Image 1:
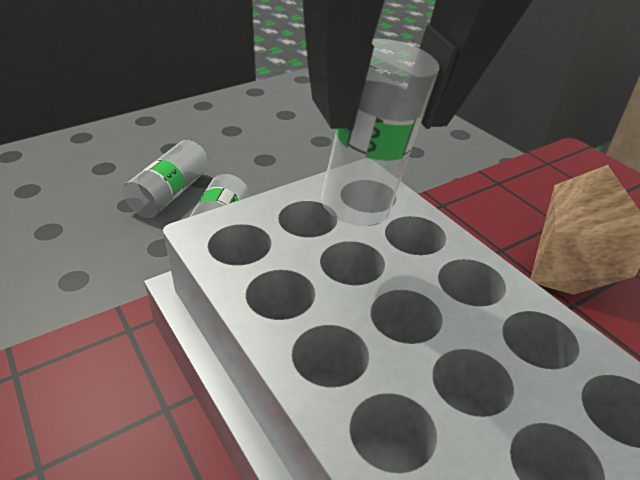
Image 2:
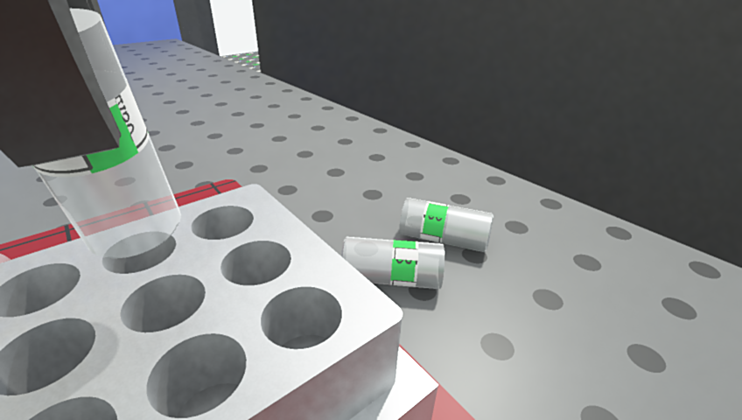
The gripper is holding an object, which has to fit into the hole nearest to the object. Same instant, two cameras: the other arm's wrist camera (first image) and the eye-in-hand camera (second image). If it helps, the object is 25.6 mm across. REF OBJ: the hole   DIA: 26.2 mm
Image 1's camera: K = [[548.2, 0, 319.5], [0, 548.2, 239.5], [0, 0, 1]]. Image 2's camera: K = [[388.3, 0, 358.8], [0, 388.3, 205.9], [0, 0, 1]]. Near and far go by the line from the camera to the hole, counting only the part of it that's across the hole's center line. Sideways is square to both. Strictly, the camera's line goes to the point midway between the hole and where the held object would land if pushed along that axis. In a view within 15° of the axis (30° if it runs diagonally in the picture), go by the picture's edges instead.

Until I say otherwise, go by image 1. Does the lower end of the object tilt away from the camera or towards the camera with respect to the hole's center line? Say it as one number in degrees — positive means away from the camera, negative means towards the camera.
0.2
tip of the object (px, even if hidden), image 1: (355, 205)
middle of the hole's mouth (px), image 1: (352, 262)
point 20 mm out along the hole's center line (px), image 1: (356, 223)
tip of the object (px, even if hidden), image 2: (136, 228)
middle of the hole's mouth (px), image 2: (164, 301)
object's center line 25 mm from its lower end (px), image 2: (99, 157)
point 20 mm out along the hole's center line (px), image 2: (147, 254)
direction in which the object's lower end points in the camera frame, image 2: [0.00, 0.75, 0.66]
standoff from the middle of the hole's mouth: 29.3 mm
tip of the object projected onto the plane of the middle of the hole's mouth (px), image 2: (162, 298)
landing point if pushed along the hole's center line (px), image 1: (349, 264)
